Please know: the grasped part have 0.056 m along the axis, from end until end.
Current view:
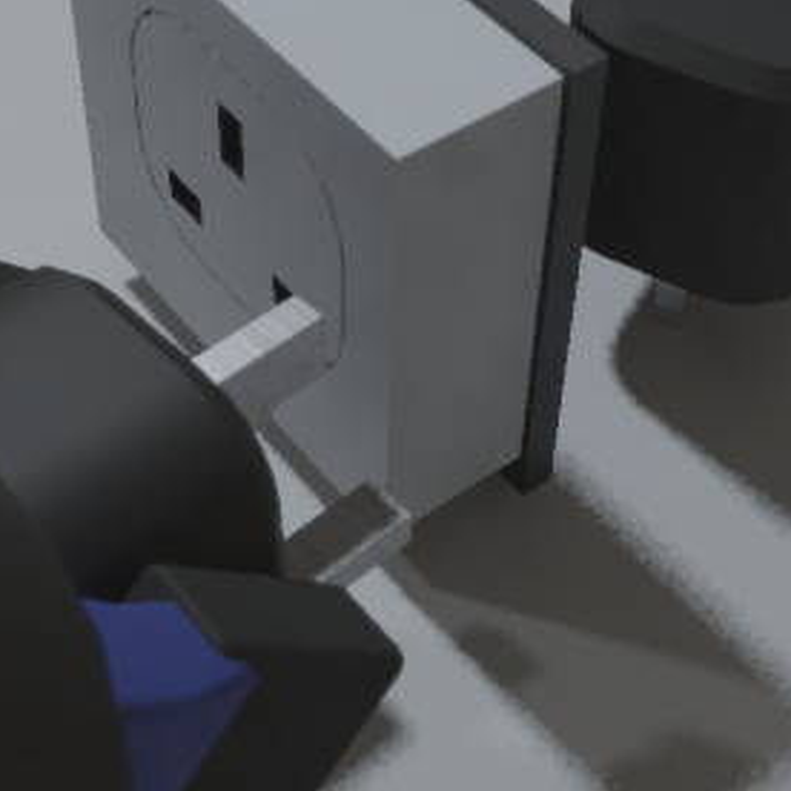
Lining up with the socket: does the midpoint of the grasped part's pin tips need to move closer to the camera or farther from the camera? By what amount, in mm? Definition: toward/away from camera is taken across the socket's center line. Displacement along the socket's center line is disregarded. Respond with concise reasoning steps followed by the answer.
Tip at [318, 384], socket at [233, 191]
Gap along the axis ≈ 10.1 mm
Pushed straight in, it lands at [398, 339]
Its miss has a component of 78.0 px closer to the camera
Scale that way ≈ 3.71 px/mm
Offset = 78.0 / 3.71 = 21.0 mm
So: 21.0 mm farther
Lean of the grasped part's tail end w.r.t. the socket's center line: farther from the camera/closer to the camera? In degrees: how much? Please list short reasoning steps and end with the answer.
If it were straight, the grasped part would be seen about 68° from end-on
It's seen about 65° from end-on
Its tail end leans 68 - 65 = 3° closer to the camera, so its tip points farther from the camera
So: 3° closer
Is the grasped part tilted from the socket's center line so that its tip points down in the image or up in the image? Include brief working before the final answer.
Tip at [318, 384]
30 mm back along its center line: [68, 549]
If it were straight, that would be at [54, 531]
The difference has a component of 21.8 px down in the image
At about 10.83 px/mm, that's 21.8 / 10.83 = 2.0 mm
Its tail end leans asin(2.0 / 30) = 4° that way, so its tip points up in the image
So: Up
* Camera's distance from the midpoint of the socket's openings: 20.5 cm
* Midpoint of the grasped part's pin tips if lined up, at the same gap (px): [156, 228]
